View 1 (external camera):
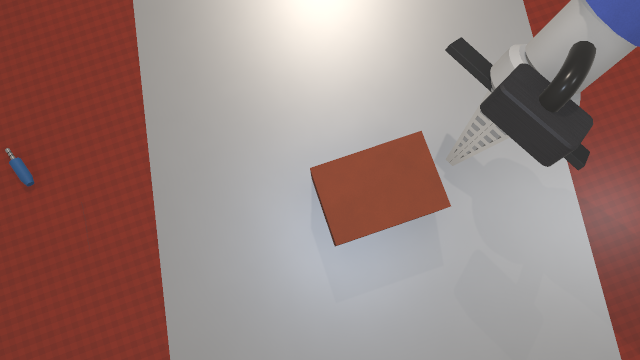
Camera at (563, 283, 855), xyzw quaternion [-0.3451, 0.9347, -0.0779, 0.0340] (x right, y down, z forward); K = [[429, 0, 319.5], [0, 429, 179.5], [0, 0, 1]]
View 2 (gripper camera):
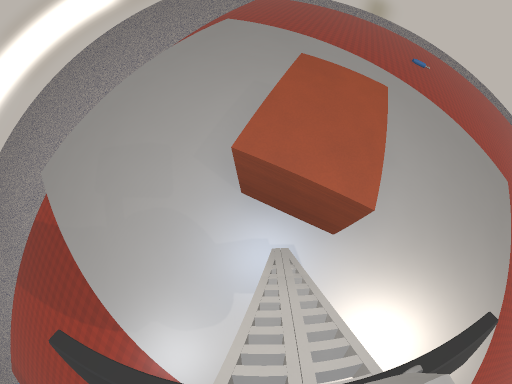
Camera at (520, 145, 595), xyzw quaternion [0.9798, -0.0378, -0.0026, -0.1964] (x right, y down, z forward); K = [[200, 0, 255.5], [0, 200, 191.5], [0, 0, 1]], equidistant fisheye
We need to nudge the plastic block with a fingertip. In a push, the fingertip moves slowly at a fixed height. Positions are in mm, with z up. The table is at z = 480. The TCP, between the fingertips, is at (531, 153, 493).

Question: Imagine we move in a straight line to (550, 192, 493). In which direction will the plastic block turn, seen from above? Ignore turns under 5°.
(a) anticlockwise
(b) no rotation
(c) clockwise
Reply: b

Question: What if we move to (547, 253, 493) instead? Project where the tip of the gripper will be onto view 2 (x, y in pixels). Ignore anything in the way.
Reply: (284, 108)

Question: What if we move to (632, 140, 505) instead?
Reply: (441, 242)

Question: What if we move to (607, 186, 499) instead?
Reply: (392, 180)

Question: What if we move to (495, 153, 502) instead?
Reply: (205, 256)
